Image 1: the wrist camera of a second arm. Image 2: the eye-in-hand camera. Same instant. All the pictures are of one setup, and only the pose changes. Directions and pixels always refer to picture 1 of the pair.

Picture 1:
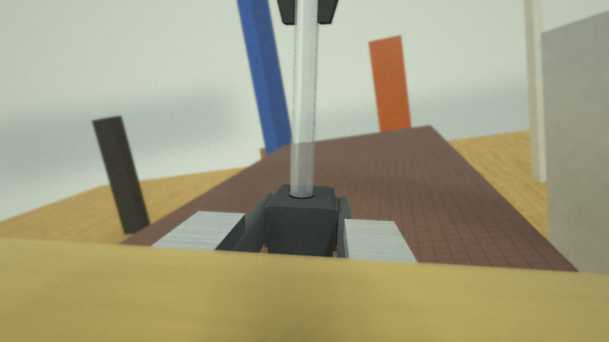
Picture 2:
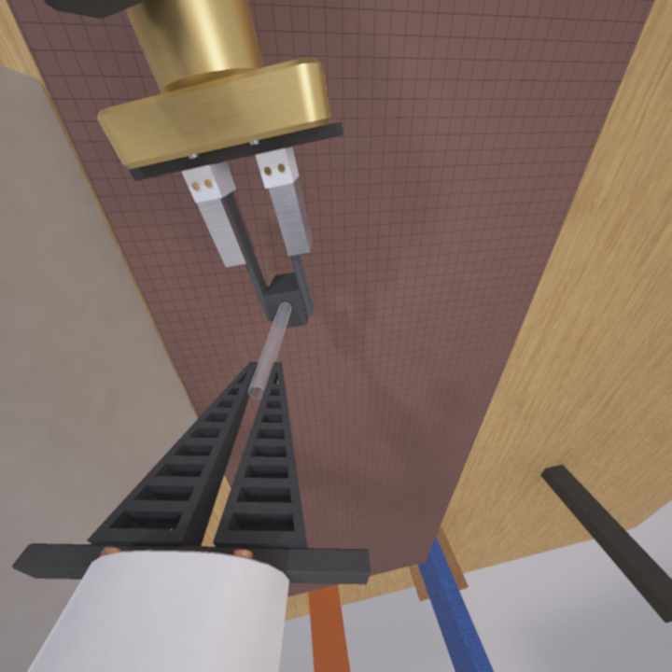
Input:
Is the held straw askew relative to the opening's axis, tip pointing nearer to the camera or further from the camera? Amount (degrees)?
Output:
0°
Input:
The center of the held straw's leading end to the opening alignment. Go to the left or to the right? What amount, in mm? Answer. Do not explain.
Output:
0.0 mm

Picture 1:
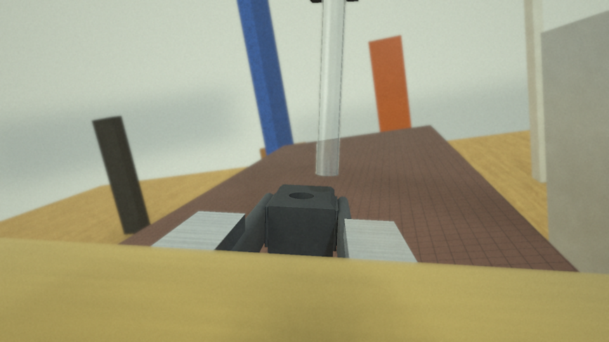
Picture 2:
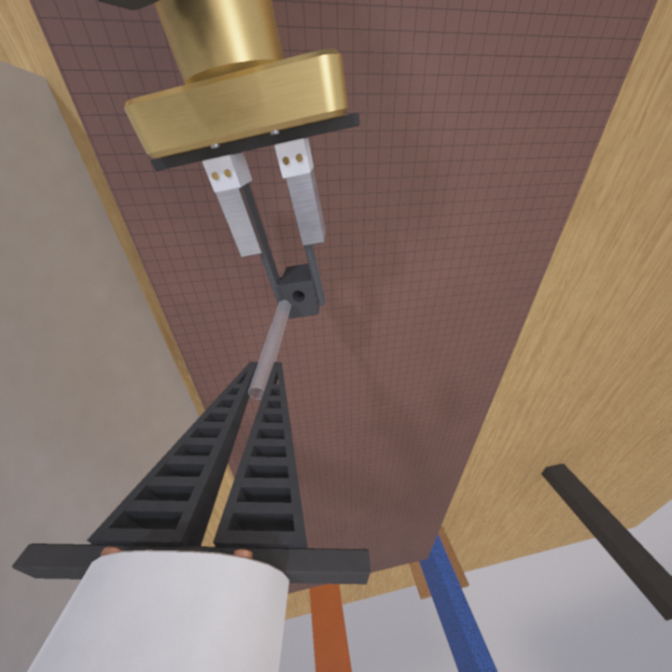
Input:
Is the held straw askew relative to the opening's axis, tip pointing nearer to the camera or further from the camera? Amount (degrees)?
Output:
Nearer, 1°
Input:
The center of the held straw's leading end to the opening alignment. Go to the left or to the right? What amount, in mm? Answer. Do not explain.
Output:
Left, 10.4 mm

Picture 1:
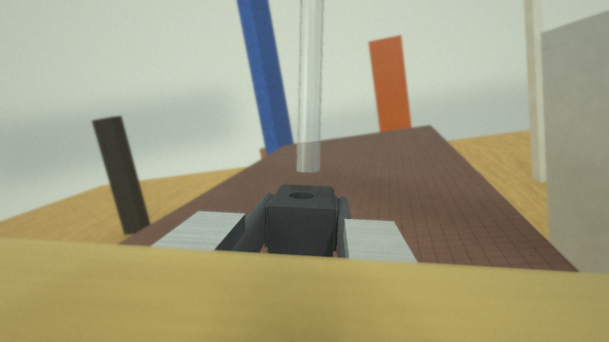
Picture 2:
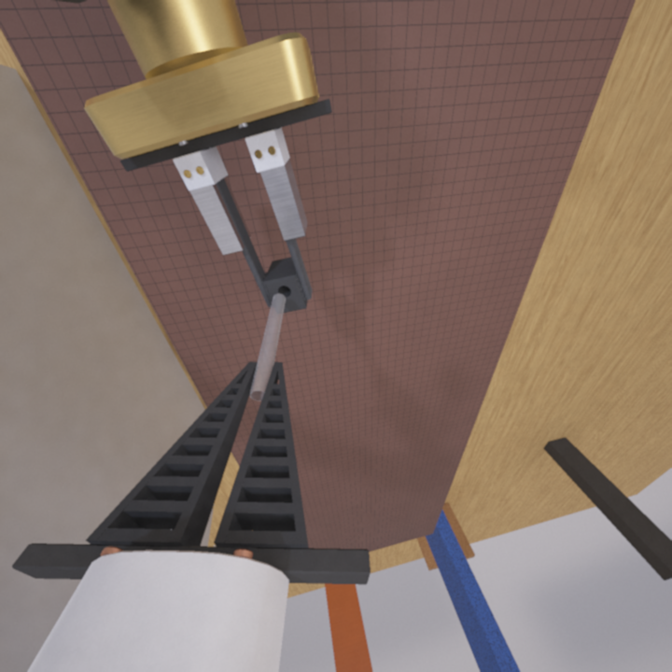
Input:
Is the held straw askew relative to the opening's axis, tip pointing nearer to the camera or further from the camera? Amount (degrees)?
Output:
Nearer, 4°
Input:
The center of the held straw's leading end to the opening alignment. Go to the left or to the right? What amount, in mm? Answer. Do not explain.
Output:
Left, 2.5 mm
